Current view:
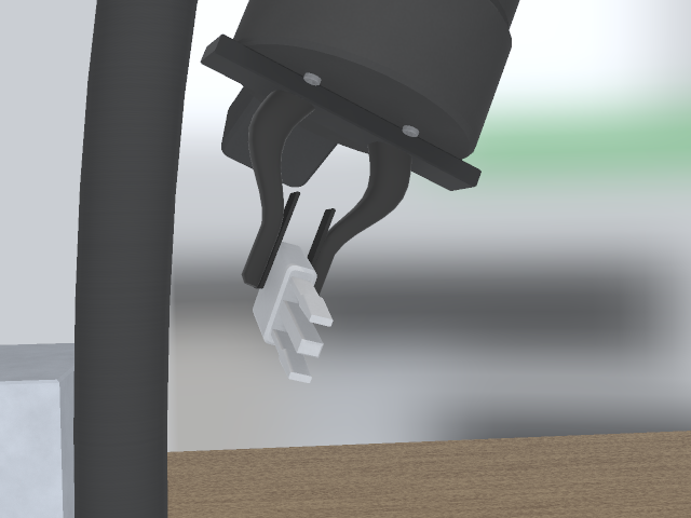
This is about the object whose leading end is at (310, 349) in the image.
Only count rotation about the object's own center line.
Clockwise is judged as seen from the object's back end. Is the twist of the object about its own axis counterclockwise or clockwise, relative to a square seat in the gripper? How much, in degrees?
Clockwise, 9 deg
